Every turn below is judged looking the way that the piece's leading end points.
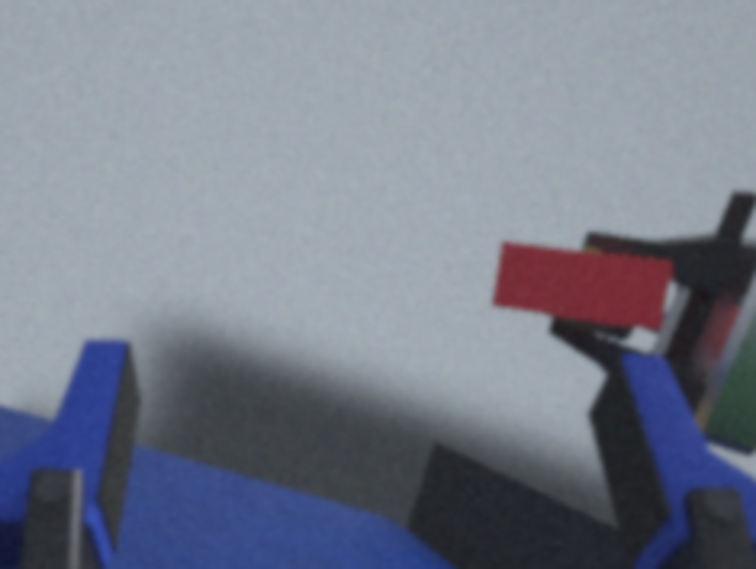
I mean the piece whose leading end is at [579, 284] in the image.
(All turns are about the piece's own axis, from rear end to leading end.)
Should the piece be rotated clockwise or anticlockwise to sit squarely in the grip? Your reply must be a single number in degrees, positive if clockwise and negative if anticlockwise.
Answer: -12
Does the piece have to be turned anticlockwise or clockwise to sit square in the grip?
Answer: Anticlockwise
